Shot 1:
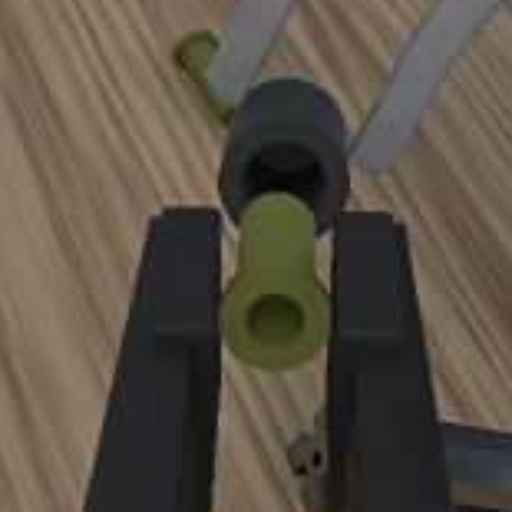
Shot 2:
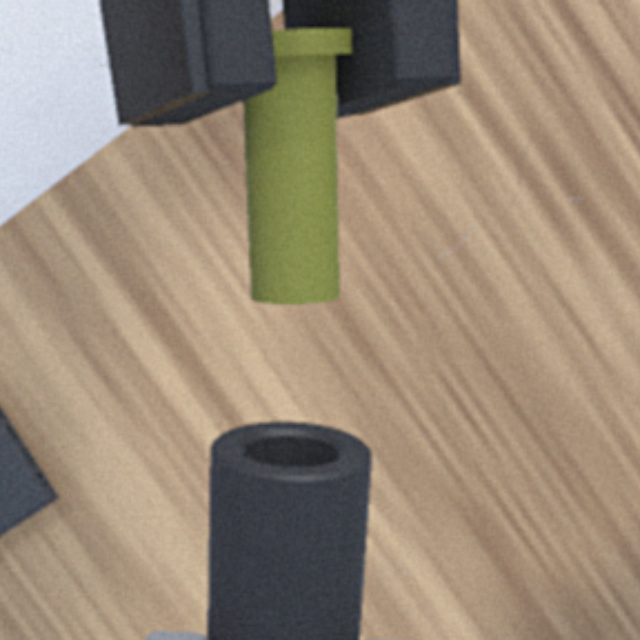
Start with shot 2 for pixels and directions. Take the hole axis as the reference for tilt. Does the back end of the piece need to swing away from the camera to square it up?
No
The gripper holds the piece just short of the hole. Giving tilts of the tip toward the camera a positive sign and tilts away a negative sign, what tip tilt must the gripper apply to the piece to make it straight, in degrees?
-6°
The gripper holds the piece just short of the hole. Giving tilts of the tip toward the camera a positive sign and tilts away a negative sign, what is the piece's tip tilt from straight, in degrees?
+6°
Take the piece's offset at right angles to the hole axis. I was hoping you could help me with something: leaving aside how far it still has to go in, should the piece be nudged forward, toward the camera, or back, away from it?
forward
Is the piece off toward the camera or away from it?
away
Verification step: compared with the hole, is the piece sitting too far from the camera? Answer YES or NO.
YES
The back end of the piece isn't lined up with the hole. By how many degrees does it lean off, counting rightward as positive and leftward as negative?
-4°
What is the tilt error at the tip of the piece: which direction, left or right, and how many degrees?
Right, 4°
